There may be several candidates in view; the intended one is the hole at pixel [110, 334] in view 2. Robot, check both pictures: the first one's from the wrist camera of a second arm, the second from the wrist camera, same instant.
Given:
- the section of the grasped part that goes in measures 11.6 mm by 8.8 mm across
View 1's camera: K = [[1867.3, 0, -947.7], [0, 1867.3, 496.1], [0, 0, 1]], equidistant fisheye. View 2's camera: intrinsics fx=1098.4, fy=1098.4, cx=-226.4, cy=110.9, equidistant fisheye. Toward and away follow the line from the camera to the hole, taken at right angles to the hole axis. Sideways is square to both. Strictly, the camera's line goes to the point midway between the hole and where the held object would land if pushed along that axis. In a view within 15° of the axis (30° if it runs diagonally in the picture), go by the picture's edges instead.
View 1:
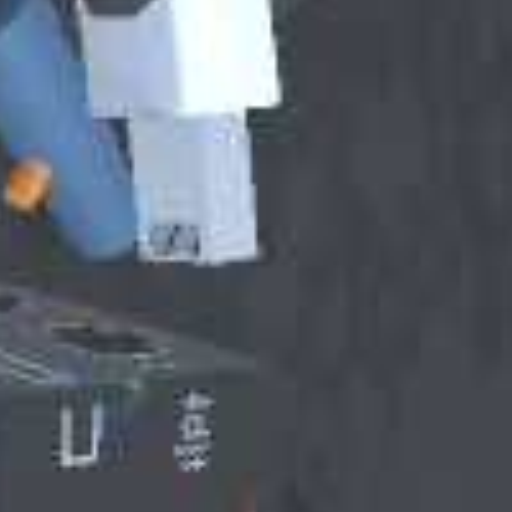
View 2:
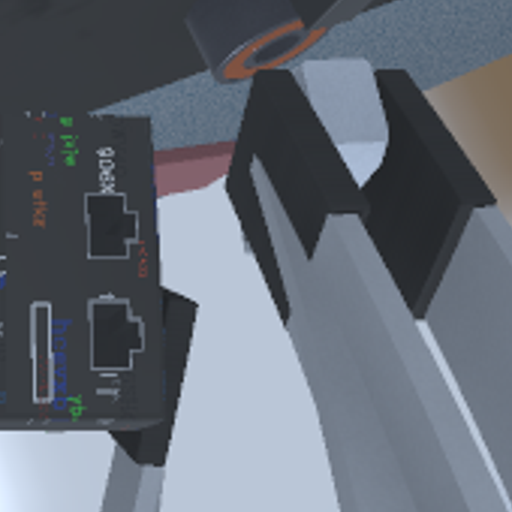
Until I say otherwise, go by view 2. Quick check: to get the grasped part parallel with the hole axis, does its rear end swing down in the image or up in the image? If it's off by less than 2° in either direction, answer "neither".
Down
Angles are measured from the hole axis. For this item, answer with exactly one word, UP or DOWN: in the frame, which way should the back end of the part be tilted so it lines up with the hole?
DOWN
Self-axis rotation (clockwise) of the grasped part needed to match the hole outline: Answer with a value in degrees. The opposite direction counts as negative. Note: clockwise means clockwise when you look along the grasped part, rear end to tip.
3
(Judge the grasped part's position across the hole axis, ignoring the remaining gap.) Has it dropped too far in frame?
No
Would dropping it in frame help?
Yes
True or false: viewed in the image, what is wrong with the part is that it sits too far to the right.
True
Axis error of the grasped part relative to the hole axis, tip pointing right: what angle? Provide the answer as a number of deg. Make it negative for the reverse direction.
3
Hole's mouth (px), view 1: (95, 341)
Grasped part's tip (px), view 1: (198, 257)
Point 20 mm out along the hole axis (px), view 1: (99, 110)
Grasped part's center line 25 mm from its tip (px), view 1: (173, 13)
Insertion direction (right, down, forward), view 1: [0.09, 0.96, 0.27]
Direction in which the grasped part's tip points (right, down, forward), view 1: [0.16, 0.97, 0.17]
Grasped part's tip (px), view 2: (256, 225)
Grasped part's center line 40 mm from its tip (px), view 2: (328, 125)
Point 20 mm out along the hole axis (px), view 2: (141, 310)
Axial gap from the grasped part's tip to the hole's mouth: 2.6 mm
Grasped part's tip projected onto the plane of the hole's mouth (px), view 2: (251, 229)
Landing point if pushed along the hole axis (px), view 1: (198, 282)
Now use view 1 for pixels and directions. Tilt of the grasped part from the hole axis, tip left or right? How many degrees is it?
Right, 6°
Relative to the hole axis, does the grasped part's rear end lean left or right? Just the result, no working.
Left
